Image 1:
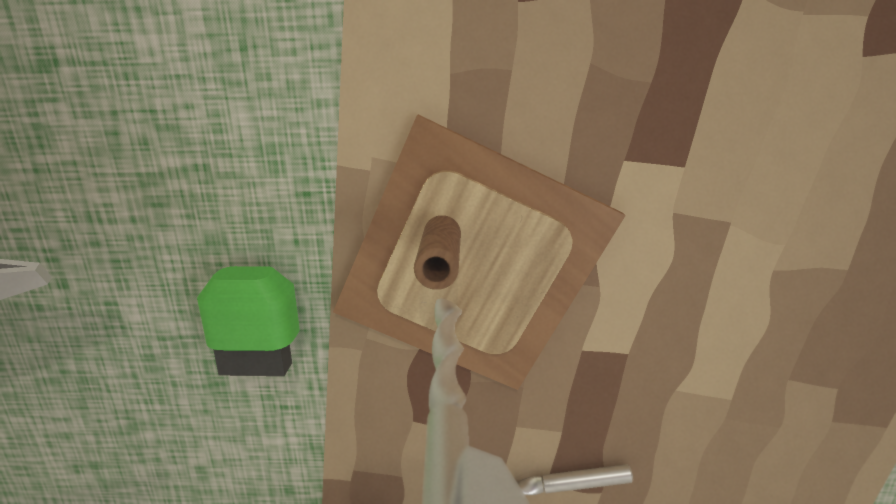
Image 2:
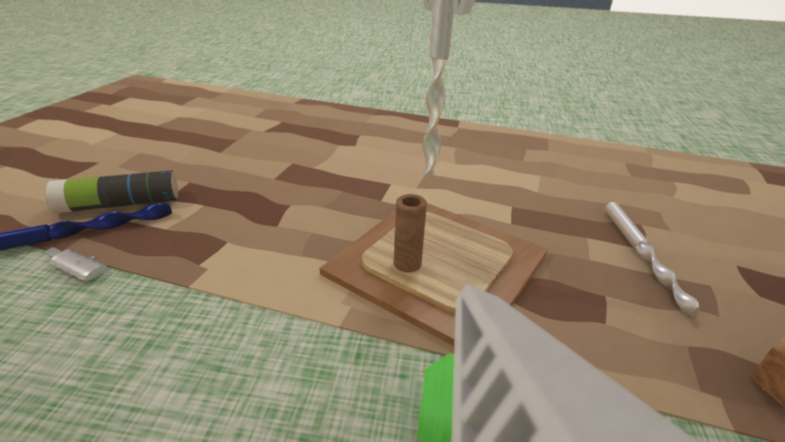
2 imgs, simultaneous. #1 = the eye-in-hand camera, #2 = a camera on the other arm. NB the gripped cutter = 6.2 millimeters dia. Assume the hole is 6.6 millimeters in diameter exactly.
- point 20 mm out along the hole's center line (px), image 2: (414, 148)
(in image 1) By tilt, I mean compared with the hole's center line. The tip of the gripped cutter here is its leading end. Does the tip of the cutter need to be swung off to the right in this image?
Yes.
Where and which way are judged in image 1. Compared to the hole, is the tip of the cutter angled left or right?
Left.
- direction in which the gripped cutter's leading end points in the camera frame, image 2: [-0.04, 0.85, 0.52]
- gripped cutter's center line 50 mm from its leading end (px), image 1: (447, 473)
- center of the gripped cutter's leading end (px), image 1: (448, 306)
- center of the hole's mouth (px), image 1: (436, 269)
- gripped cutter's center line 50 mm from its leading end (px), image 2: (442, 15)
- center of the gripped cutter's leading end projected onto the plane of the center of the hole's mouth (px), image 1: (450, 289)
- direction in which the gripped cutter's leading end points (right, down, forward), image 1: [-0.01, -0.36, 0.93]
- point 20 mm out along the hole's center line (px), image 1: (429, 307)
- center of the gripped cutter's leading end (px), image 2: (428, 174)
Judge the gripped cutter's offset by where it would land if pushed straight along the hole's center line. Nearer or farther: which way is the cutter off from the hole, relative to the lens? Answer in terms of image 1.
Farther
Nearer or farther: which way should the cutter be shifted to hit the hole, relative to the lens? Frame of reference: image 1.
Nearer
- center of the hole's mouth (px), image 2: (411, 201)
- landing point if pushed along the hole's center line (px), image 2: (426, 198)
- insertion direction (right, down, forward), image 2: [-0.03, 0.83, 0.55]
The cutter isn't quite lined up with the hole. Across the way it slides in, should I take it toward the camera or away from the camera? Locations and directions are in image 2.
toward
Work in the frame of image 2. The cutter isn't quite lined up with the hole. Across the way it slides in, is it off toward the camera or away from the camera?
away
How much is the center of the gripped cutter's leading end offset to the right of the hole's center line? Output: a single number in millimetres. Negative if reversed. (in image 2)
+5
